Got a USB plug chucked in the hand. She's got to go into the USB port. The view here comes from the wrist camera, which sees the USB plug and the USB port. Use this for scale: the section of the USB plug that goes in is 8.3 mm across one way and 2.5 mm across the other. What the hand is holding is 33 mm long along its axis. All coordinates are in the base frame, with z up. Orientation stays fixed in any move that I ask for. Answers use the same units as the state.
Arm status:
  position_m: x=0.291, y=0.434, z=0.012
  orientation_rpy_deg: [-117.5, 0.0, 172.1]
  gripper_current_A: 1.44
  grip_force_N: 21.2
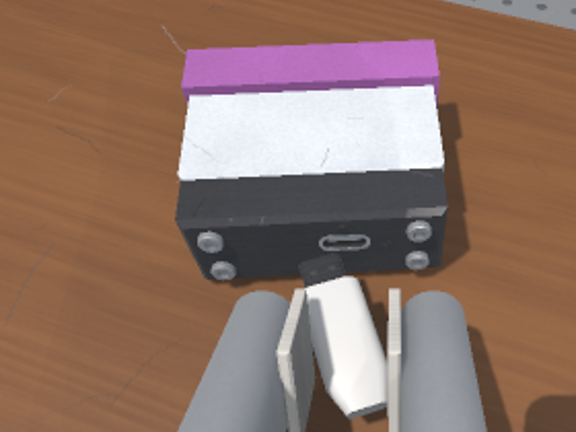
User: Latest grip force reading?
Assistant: 21.2 N

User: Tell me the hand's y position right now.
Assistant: 0.434

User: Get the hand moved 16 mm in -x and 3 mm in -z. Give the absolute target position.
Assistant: x=0.275, y=0.434, z=0.009
